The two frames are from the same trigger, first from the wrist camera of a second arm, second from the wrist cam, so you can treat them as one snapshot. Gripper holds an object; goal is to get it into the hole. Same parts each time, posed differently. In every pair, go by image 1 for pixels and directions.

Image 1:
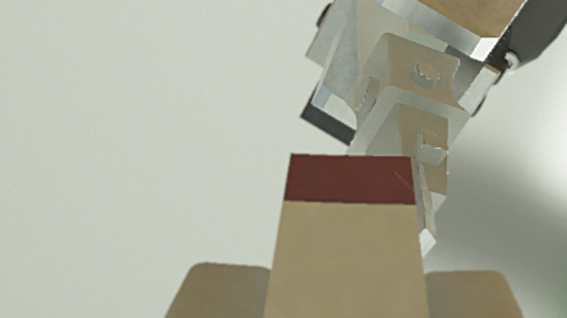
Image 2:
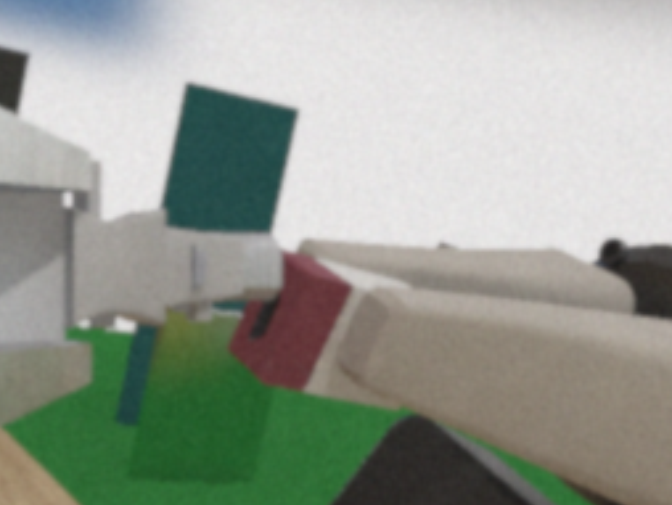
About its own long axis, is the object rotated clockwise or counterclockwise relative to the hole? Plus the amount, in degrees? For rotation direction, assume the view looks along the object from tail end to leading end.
23° counterclockwise
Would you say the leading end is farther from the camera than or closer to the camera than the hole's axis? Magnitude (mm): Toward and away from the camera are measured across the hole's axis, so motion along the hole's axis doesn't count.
8 mm farther
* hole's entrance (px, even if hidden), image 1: (348, 228)

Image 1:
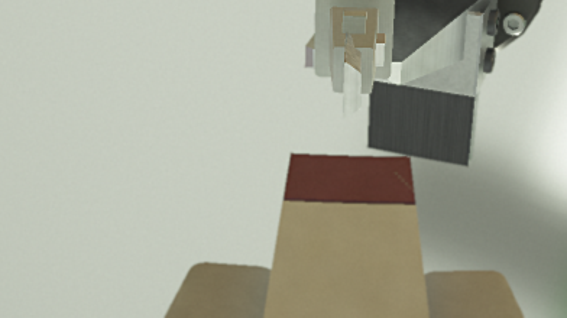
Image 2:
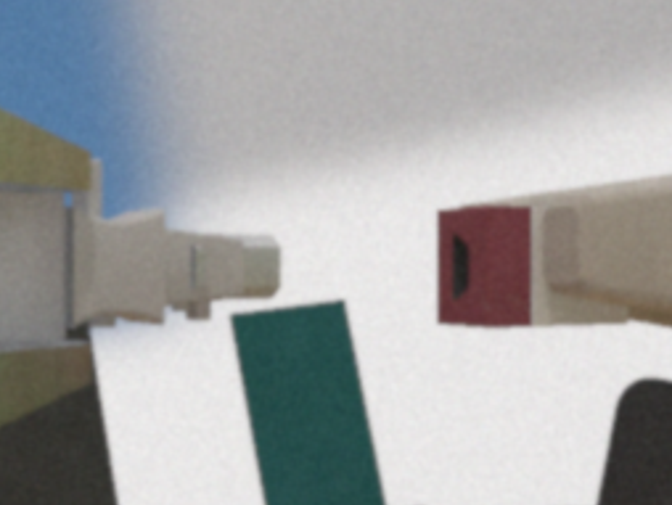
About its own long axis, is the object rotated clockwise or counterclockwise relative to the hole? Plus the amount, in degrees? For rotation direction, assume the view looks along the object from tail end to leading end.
0°
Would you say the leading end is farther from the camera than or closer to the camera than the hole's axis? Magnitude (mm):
0 mm
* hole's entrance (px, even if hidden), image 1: (348, 228)

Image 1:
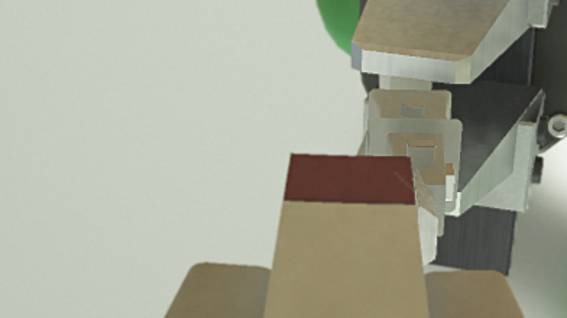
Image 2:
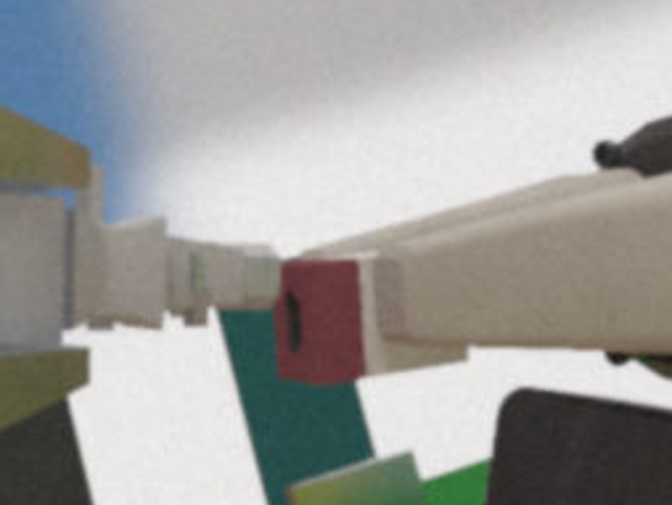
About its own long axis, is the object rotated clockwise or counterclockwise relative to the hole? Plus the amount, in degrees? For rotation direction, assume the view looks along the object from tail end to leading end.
0°
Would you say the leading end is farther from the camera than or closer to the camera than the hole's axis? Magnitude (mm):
7 mm farther
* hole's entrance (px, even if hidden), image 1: (348, 228)

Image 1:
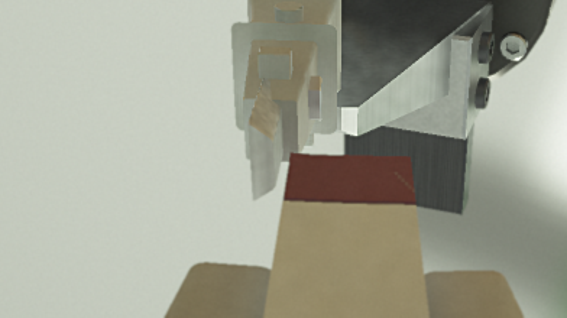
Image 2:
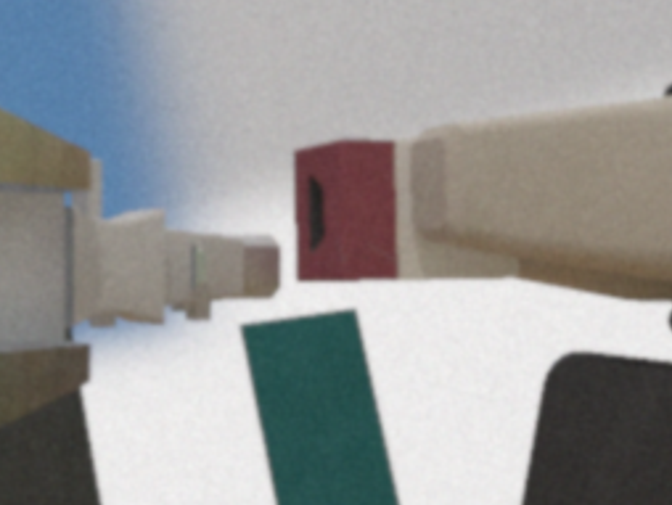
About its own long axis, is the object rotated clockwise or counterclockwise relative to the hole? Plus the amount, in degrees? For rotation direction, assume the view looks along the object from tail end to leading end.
1° clockwise
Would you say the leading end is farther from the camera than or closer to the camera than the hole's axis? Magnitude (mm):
5 mm closer
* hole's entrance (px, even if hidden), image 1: (348, 228)

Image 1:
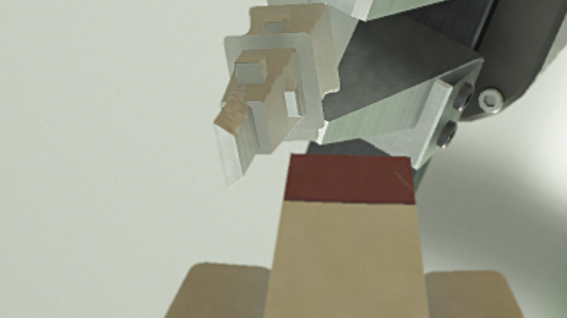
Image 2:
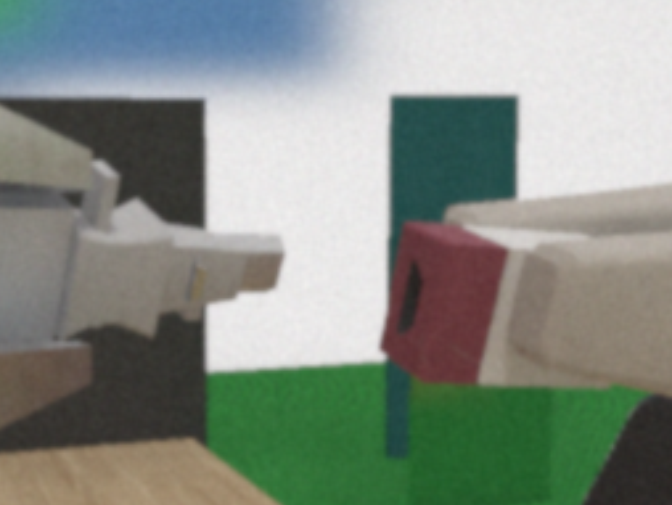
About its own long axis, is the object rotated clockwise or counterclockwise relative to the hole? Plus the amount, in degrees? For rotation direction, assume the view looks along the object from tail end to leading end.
8° clockwise
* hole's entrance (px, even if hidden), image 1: (348, 228)
